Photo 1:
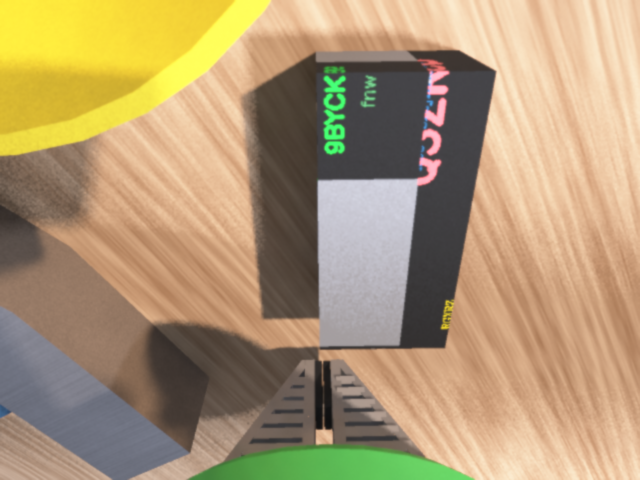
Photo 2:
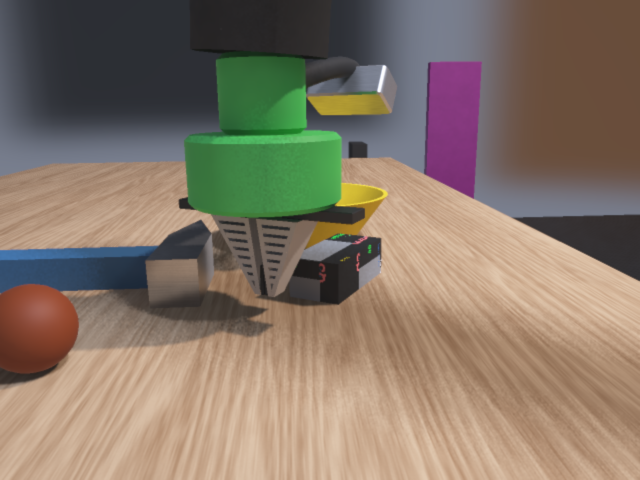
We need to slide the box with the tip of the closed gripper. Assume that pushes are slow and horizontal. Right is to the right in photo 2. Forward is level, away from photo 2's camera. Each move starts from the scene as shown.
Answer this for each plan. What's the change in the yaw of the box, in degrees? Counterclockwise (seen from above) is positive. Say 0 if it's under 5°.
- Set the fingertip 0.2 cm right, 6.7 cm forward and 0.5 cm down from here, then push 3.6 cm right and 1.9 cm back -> 0
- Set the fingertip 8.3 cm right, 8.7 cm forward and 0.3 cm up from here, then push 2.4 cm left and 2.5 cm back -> 0
